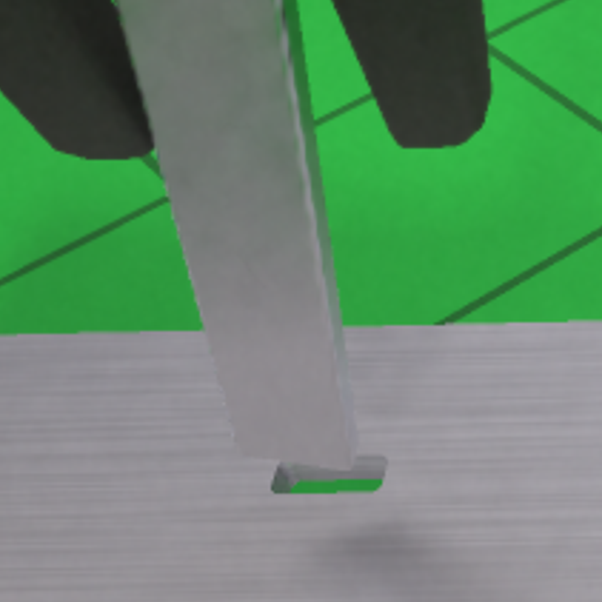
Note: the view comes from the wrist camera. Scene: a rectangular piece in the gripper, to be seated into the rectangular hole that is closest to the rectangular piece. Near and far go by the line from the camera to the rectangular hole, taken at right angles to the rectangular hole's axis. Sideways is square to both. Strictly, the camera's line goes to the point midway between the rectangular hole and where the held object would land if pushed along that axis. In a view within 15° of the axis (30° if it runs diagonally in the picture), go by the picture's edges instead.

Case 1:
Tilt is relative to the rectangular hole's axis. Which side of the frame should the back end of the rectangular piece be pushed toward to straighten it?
Left

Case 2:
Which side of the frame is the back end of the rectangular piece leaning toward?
Right

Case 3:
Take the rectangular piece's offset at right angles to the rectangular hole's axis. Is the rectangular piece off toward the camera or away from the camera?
toward the camera

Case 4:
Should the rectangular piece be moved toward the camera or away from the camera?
away from the camera

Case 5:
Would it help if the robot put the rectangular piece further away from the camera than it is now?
Yes

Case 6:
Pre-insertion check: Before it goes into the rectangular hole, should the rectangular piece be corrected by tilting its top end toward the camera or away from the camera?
Its top end should be tilted 18.1° away from the camera.

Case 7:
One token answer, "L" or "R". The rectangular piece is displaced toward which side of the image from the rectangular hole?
L

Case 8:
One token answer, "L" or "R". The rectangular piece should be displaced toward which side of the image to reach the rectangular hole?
R
